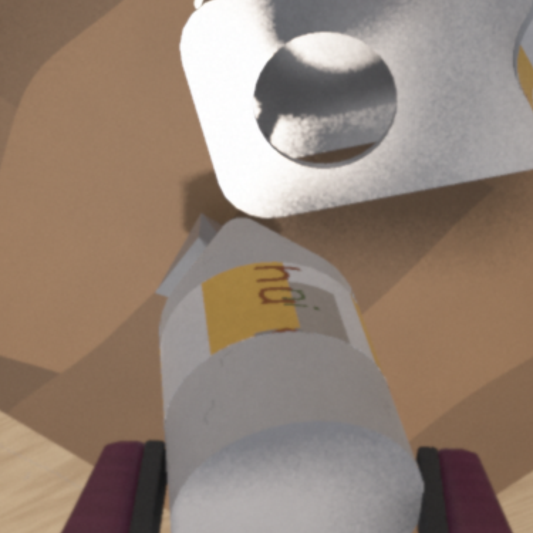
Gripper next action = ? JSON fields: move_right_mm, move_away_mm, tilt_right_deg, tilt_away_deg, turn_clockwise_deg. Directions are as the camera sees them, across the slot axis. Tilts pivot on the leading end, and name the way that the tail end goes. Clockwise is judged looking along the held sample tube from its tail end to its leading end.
{"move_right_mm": 12.9, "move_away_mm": -5.3, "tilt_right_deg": -10, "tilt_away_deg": 1, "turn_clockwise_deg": 0}

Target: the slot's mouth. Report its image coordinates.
[324, 104]

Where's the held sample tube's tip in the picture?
[240, 236]

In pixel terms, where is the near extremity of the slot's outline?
[329, 32]

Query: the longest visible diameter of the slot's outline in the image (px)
145

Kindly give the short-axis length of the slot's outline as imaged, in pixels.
135

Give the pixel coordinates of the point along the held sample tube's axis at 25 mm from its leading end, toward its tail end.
[261, 337]

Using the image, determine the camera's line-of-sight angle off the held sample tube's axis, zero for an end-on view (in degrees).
32

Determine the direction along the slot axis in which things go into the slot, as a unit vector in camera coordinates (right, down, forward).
[0.02, -0.57, 0.82]

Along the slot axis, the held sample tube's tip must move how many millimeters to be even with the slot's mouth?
39 mm

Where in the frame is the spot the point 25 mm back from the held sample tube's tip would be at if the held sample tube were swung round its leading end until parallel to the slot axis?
[228, 338]

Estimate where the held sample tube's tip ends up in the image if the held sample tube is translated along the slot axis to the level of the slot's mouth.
[253, 127]

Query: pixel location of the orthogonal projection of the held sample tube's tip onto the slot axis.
[328, 209]

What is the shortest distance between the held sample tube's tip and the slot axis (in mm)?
14
